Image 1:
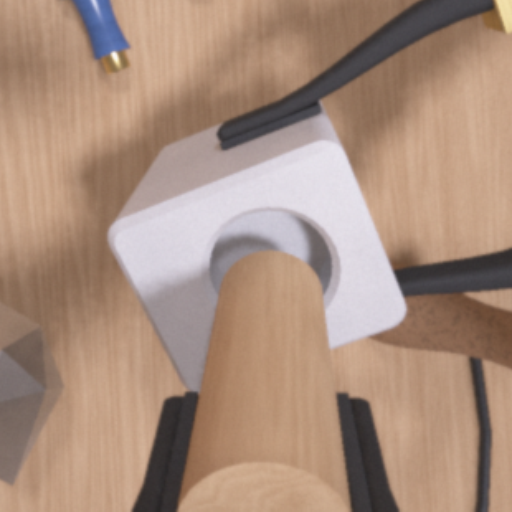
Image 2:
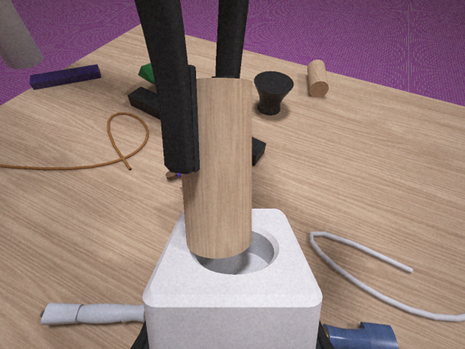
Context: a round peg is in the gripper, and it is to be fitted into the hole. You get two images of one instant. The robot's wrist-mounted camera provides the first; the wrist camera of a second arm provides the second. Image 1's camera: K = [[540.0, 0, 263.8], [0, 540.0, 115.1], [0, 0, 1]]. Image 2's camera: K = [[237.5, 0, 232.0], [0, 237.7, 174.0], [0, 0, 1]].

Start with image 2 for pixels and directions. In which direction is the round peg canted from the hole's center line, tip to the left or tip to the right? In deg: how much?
1° right
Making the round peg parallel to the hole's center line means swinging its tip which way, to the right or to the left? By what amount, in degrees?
1° left
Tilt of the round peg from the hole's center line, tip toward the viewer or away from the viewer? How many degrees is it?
2° toward
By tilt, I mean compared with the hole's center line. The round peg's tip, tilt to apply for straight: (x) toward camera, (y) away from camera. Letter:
y
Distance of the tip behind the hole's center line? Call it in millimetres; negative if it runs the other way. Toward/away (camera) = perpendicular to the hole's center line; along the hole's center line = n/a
+2.4
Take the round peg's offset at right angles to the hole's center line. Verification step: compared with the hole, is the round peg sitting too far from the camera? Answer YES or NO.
YES
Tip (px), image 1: (270, 297)
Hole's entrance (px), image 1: (270, 272)
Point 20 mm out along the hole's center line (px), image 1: (271, 326)
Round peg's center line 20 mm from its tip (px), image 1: (269, 358)
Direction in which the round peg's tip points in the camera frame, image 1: [0.03, -0.26, 0.97]
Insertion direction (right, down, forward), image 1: [0.01, -0.23, 0.97]
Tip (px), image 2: (219, 239)
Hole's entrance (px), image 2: (234, 244)
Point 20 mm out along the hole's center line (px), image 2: (234, 190)
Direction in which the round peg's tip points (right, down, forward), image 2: [0.02, 0.97, 0.26]
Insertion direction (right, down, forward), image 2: [0.00, 0.96, 0.29]
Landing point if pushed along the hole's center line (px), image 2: (219, 240)
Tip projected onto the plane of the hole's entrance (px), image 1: (270, 295)
